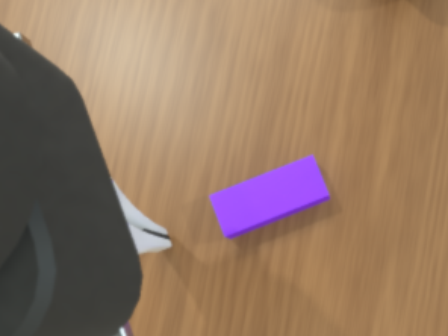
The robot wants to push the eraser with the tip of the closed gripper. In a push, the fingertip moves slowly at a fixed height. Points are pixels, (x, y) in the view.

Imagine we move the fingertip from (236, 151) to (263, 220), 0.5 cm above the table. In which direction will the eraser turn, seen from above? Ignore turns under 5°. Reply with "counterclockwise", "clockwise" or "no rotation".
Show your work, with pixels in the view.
In the view, it goes mostly down.
The center of mass is at (271, 197).
The push's line passes left of the center of mass.
Pushing down, left of the center of mass, turns it counterclockwise.
Answer: counterclockwise
